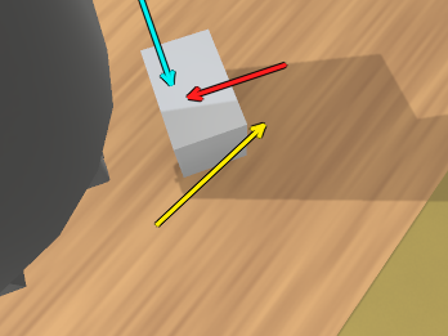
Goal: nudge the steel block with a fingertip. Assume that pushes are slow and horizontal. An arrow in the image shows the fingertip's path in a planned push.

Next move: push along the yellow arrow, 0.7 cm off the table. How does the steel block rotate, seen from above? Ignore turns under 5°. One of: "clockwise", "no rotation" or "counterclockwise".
counterclockwise
